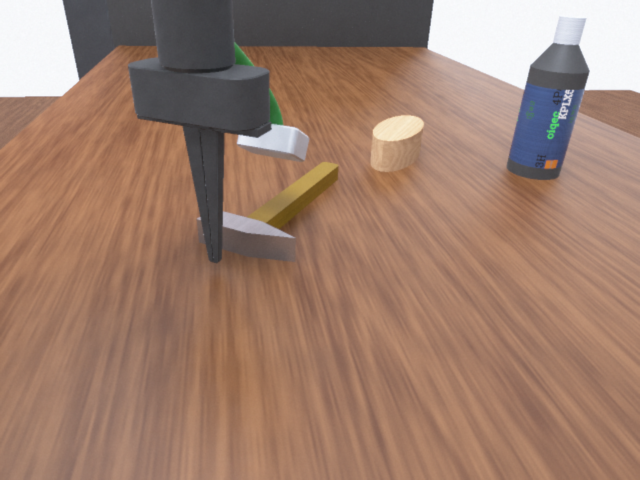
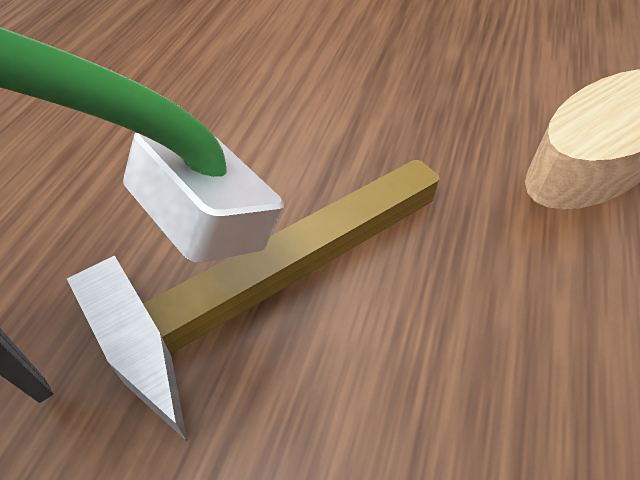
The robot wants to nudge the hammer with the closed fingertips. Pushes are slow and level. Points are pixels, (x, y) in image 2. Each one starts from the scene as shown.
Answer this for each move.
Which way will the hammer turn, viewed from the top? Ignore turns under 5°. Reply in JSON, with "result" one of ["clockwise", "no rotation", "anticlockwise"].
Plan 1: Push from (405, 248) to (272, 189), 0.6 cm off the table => {"result": "anticlockwise"}
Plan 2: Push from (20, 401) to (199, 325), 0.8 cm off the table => {"result": "anticlockwise"}
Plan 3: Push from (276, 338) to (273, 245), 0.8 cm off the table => {"result": "anticlockwise"}
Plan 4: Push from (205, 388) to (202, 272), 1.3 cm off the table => {"result": "anticlockwise"}
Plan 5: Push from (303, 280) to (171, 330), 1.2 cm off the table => {"result": "anticlockwise"}
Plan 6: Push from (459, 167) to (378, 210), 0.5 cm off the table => {"result": "no rotation"}
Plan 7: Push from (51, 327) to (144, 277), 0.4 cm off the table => {"result": "clockwise"}
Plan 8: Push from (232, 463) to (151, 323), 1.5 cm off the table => {"result": "no rotation"}
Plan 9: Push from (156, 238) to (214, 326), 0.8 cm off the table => {"result": "clockwise"}
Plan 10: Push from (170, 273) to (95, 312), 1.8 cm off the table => {"result": "anticlockwise"}
